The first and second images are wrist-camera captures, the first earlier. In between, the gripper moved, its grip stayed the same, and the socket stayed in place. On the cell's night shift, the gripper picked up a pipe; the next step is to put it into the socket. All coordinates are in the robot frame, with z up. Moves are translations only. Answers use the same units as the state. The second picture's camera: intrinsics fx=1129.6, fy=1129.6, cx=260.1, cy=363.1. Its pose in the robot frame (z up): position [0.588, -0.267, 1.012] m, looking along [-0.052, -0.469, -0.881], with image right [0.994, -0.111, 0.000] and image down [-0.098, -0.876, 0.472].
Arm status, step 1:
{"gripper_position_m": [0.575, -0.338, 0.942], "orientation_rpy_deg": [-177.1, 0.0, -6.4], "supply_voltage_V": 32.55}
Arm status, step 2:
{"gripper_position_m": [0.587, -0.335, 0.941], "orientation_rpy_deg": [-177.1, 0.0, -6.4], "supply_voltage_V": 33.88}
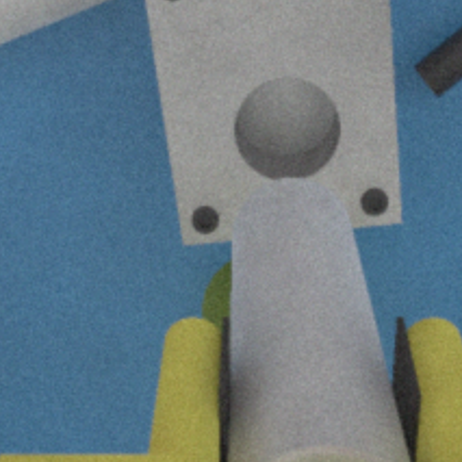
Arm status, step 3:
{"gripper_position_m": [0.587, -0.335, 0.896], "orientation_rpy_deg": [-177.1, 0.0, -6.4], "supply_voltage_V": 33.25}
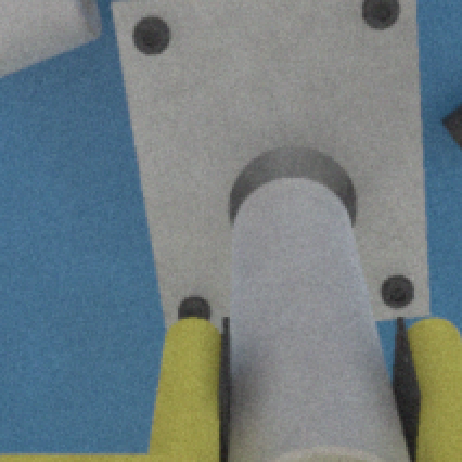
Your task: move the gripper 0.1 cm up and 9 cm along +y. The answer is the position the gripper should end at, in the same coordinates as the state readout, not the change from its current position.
[0.587, -0.245, 0.897]
